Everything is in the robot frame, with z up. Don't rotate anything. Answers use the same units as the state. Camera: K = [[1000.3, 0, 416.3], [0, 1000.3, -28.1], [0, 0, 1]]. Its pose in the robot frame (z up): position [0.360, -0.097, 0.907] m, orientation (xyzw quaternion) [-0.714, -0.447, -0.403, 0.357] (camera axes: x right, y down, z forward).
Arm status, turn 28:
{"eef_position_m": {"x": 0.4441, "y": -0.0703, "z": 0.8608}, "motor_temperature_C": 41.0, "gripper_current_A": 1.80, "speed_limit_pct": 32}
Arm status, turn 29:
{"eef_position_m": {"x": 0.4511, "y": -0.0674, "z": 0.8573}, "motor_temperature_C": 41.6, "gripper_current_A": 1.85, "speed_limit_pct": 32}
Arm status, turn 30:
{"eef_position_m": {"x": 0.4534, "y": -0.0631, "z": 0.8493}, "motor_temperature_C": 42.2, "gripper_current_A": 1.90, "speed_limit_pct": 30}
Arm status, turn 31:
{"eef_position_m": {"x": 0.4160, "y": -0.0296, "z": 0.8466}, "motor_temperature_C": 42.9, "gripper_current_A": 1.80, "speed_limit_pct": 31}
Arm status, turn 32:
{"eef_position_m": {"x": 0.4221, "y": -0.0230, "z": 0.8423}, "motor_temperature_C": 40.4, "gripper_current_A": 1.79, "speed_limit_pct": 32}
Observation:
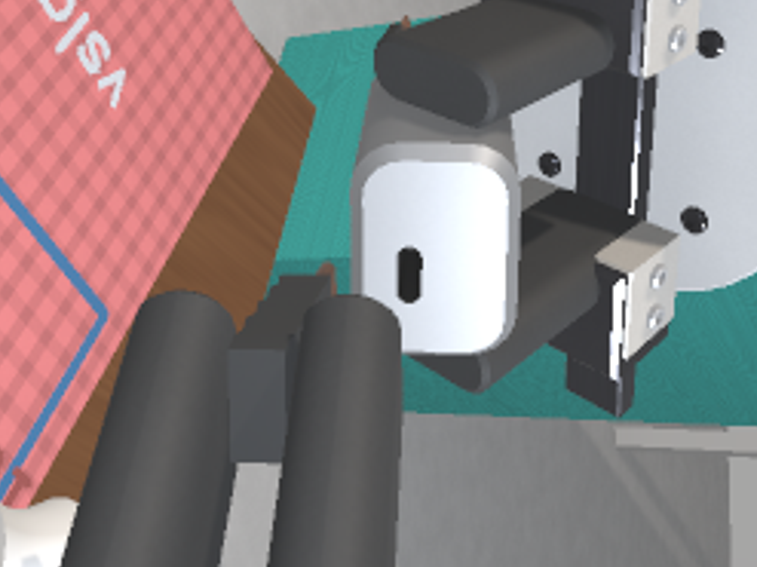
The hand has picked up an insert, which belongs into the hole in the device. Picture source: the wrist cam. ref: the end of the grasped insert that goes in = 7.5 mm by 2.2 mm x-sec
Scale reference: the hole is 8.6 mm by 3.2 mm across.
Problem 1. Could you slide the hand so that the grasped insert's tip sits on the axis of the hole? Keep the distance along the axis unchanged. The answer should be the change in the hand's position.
{"x": 0.0037, "y": 0.0033, "z": 0.0094}
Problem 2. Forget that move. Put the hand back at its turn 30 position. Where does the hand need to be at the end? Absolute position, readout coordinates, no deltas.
{"x": 0.4534, "y": -0.0631, "z": 0.8493}
